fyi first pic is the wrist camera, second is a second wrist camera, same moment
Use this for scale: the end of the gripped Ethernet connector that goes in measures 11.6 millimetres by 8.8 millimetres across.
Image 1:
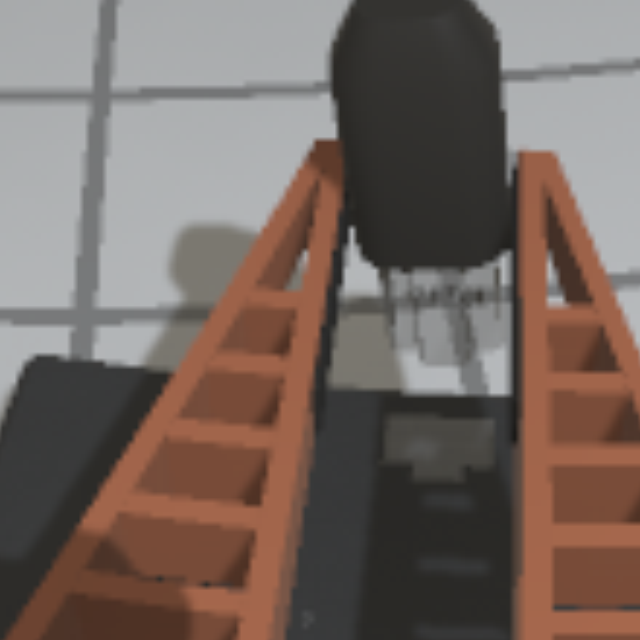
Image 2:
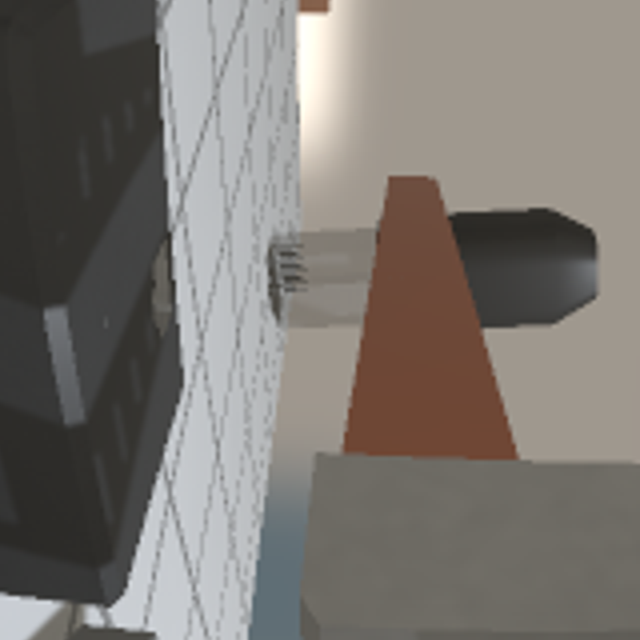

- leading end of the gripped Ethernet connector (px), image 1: [447, 331]
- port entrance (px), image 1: [439, 441]
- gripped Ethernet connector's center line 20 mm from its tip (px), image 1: [431, 197]
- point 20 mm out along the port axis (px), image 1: [446, 326]
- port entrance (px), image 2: [163, 290]
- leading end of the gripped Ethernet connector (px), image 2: [274, 281]
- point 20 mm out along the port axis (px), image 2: [306, 297]
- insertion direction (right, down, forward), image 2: [-1.00, -0.05, -0.02]
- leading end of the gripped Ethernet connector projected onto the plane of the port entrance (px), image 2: [168, 276]
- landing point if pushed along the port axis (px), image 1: [442, 416]
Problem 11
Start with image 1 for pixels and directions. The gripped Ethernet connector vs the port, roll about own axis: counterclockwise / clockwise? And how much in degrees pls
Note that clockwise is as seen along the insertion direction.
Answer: 0.0°
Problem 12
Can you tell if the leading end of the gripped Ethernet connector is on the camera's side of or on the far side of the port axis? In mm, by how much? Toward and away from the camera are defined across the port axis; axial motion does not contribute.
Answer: 3.7 mm to the far side
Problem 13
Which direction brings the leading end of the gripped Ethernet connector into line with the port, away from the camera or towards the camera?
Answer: towards
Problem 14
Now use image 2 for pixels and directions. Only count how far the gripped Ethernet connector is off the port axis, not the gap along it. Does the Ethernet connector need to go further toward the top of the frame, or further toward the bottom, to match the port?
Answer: Further toward the bottom
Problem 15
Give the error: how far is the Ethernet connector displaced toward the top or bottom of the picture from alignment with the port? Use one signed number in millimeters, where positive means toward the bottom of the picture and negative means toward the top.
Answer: -1.9 mm
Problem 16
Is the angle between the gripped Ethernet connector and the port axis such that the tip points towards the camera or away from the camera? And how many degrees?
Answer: 3.6° away
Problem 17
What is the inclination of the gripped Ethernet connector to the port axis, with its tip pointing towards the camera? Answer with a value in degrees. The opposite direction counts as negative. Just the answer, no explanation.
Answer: -3.6
